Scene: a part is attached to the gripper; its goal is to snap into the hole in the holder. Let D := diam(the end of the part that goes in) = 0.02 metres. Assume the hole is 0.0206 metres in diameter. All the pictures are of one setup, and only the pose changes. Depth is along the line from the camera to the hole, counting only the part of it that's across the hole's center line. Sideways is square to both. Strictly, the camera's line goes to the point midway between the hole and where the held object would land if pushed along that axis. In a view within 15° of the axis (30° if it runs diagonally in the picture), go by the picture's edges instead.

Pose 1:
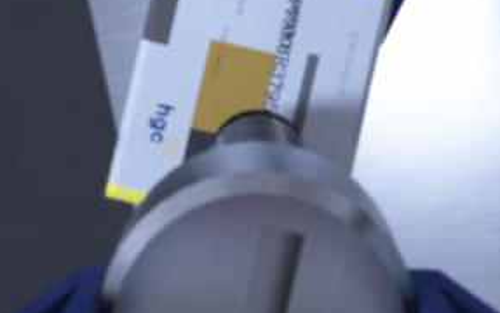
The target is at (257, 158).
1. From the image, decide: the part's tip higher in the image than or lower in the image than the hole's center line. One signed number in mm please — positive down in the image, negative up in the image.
-1.9
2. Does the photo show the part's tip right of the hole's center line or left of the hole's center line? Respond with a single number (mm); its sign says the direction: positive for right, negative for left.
0.0
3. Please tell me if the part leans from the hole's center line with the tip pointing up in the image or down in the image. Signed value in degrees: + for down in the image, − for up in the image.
0
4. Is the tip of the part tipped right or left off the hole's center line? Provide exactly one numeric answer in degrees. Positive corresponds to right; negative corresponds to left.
0
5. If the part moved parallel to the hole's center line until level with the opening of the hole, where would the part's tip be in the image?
(257, 149)

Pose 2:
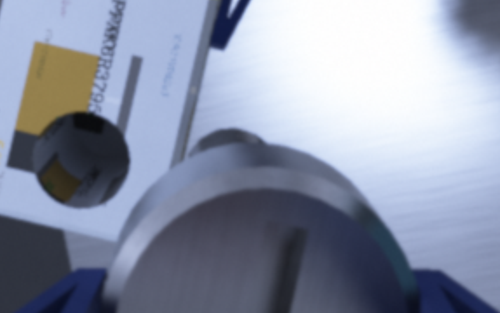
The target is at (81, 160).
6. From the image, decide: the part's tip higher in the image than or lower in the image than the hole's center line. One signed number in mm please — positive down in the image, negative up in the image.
0.2
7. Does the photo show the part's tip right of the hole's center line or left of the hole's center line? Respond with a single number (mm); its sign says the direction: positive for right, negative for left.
31.7
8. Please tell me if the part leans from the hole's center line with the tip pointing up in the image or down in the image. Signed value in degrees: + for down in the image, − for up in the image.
2
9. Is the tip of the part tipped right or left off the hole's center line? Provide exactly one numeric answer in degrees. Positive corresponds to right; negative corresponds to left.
-4
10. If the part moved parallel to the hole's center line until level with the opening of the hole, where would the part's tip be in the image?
(232, 162)

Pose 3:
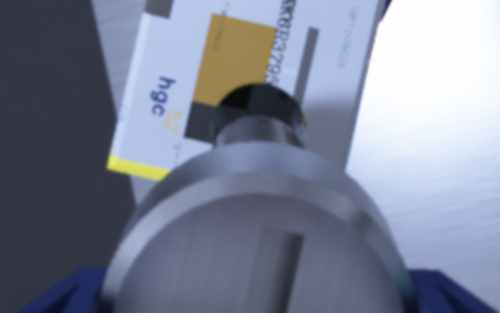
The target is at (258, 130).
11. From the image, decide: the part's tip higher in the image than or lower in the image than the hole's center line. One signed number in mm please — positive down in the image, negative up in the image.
3.4
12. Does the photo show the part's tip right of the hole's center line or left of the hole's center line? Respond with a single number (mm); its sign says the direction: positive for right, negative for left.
-0.2
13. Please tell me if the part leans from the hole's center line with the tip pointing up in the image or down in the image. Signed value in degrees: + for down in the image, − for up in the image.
0
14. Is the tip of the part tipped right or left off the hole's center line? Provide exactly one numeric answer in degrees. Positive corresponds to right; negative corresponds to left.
0
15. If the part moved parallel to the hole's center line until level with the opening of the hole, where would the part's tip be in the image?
(257, 147)

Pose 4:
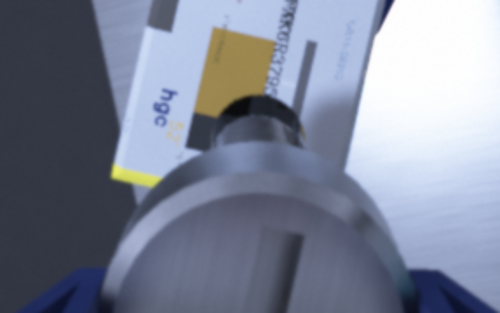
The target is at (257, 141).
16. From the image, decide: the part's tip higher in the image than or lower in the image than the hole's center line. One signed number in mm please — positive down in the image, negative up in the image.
-0.1
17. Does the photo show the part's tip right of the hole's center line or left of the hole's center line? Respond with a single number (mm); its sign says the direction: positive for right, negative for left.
-0.1
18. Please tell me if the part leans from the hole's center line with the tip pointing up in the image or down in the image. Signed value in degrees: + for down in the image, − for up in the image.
0
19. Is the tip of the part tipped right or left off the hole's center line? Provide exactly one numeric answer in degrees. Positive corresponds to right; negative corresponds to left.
0
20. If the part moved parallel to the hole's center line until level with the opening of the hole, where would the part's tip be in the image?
(257, 140)

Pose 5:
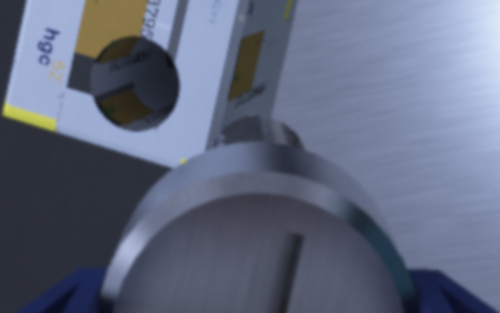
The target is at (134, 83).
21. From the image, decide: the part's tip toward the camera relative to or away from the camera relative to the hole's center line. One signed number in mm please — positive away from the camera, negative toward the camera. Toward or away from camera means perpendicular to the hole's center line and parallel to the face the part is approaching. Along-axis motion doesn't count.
-19.1
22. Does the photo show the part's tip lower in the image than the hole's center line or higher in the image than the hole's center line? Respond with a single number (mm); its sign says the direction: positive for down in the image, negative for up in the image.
26.4
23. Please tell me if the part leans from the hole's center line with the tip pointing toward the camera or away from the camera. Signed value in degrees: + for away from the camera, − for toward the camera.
13
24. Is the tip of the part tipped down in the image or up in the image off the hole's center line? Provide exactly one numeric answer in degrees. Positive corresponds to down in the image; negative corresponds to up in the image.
-8
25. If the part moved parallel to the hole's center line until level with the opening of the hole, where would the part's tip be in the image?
(269, 153)

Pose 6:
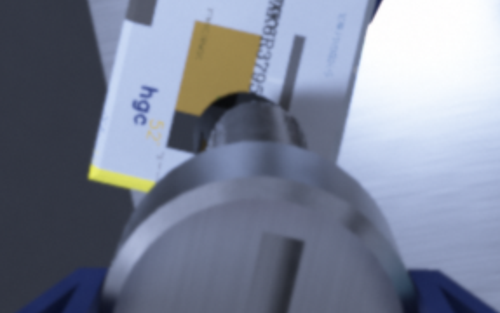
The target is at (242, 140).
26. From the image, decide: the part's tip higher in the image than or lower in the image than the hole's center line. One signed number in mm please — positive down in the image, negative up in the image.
-0.7
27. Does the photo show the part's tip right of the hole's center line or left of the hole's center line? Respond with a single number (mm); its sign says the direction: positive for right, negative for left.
3.0
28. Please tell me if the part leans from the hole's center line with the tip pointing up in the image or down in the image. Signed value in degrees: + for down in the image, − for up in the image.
0
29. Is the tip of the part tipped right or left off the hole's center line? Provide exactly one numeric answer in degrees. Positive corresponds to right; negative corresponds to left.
0
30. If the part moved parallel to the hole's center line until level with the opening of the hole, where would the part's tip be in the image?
(257, 137)

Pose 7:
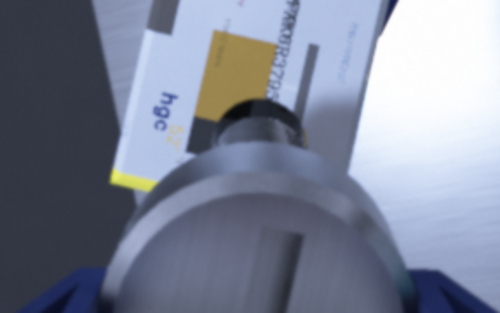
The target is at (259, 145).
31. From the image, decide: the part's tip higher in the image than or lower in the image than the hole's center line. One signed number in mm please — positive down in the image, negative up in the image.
-0.2
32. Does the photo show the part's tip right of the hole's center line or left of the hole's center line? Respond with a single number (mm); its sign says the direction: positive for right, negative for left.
0.0
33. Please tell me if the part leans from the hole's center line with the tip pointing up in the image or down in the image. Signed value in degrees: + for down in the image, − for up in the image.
0
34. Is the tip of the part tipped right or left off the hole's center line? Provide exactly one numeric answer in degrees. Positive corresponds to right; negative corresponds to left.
0
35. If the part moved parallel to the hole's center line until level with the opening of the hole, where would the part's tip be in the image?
(259, 145)

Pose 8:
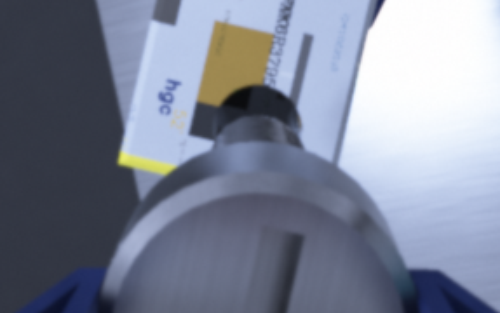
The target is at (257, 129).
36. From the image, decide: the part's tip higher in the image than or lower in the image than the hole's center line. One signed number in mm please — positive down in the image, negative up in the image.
0.0
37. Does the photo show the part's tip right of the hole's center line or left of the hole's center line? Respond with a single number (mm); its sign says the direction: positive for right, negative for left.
0.0
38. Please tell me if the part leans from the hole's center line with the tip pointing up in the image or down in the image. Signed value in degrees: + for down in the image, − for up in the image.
0
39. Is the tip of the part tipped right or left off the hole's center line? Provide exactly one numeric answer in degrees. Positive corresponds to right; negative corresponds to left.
0
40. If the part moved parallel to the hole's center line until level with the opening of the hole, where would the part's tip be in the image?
(257, 129)
